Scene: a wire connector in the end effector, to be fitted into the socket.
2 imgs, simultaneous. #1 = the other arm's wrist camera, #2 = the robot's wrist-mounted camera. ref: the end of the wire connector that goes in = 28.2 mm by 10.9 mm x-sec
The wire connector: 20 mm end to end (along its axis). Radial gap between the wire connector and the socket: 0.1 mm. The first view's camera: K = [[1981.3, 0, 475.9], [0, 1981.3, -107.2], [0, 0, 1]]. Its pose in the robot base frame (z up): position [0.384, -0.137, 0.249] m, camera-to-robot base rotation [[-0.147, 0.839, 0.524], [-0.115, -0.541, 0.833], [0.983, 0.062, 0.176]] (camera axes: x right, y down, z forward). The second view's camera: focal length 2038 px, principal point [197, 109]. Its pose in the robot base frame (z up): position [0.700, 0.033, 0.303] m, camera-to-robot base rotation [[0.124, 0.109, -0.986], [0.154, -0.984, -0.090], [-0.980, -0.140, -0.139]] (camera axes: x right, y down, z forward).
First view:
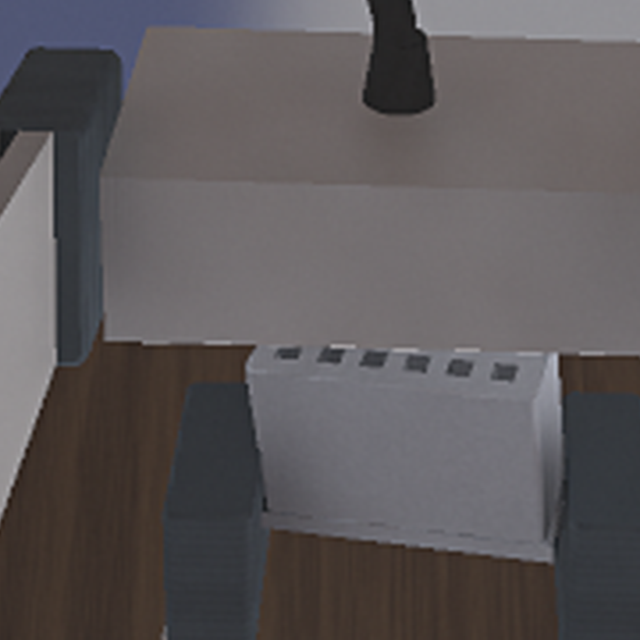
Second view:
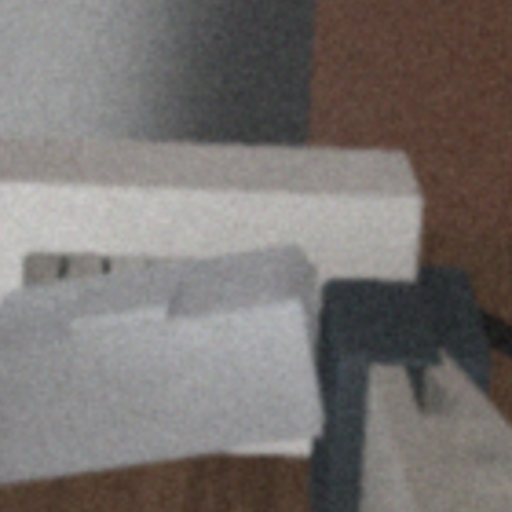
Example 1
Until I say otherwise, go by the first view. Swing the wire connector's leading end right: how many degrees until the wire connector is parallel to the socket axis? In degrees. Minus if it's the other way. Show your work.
Leading end at [401, 347]
10 mm back along its center line: [410, 428]
If it were straight, that would be at [398, 432]
The difference has a component of 11.5 px right
At about 10.31 px/mm, that's 11.5 / 10.31 = 1.1 mm
Its tail end leans asin(1.1 / 10) = 6° that way, so its leading end points left
Answer: 6
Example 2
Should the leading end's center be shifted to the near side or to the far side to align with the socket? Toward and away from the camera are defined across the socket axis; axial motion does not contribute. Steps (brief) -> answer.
The first view: leading end at [401, 347], socket at [394, 253]
The second view: leading end at [160, 324], socket at [168, 310]
Let g be the gap along the axis, d the offset away from the first view's camera, and s the offset to the right in the first view
s ≈ 0.9 mm
In the first view it looks 8.8 mm out along the axis: 0.84 g - 0.55 d = 8.8
In the second view it looks 1.2 mm out along the axis: 0.36 g - 0.93 d - 0.04 s = 1.2
Solving: g = 12.9 mm, d = 3.7 mm
Answer: Near side
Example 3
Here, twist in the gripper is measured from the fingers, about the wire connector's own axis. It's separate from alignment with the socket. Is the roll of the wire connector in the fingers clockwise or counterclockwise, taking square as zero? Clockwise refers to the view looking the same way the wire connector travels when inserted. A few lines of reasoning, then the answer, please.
Across its leading end, its midline runs from [260, 333] to [546, 361]
Square in the fingers, that would run from [253, 355] to [549, 338]
So it's rolled about 14° counterclockwise
Answer: Counterclockwise
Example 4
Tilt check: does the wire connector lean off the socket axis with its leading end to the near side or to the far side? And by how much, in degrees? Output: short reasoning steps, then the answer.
Leading end at [401, 347]
10 mm back along its center line: [410, 428]
If it were straight, that would be at [398, 432]
The difference has a component of 4.0 px to the far side
At about 6.59 px/mm, that's 4.0 / 6.59 = 0.6 mm
Its tail end leans asin(0.6 / 10) = 3° that way, so its leading end points to the near side
Answer: 3 degrees to the near side
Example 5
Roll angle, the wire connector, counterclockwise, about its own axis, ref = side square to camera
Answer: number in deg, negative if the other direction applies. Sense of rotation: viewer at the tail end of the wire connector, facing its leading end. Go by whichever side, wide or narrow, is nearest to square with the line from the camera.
19
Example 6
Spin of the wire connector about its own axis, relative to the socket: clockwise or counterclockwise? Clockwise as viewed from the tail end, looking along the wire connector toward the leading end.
Counterclockwise
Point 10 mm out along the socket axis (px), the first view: [391, 344]
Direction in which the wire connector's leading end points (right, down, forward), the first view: [-0.07, -0.89, -0.44]
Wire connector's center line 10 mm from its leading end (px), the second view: [147, 359]
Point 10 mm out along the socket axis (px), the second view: [168, 349]
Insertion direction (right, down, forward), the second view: [-0.01, -0.26, 0.96]
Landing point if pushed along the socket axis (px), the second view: [161, 275]
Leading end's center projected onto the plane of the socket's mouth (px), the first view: [404, 232]
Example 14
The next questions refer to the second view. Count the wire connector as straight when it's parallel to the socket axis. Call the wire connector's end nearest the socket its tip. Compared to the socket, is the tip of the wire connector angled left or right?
Right.
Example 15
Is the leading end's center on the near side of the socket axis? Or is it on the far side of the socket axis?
Near side
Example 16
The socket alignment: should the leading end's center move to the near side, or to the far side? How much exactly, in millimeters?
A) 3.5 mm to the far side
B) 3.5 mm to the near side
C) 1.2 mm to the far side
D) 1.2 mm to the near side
A
